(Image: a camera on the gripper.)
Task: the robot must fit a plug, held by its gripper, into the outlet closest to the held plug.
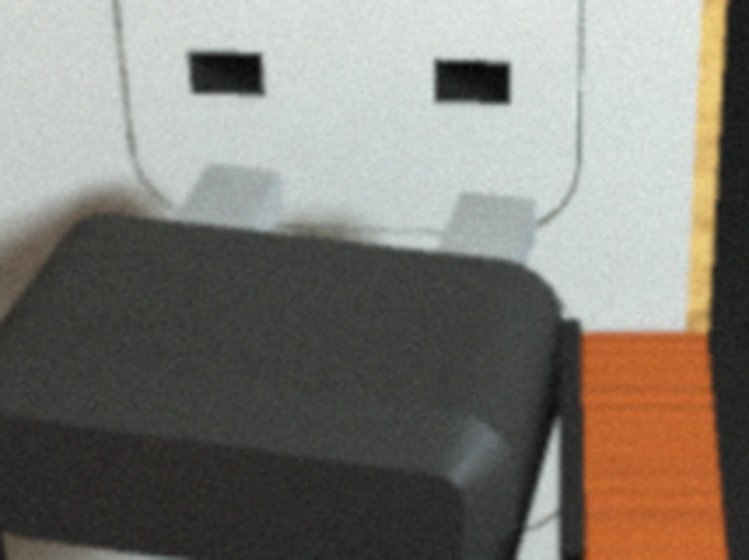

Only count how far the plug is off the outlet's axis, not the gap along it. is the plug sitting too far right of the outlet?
yes
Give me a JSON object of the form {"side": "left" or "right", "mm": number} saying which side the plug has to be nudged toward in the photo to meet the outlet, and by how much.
{"side": "left", "mm": 4.8}
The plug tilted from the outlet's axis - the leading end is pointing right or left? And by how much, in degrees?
7° right
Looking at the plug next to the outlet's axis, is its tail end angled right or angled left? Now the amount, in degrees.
7° left
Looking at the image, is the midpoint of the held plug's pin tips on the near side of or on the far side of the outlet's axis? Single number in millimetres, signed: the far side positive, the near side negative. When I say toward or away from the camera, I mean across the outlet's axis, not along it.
4.0
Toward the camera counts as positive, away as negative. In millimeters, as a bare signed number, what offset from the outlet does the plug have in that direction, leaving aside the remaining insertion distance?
-4.0
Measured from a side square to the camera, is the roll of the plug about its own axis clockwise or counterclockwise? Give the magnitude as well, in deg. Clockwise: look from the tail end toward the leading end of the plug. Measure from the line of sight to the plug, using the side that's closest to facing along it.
24° counterclockwise
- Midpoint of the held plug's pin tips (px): (372, 197)
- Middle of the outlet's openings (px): (348, 77)
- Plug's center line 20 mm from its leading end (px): (300, 342)
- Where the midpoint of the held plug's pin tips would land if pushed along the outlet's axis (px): (390, 128)
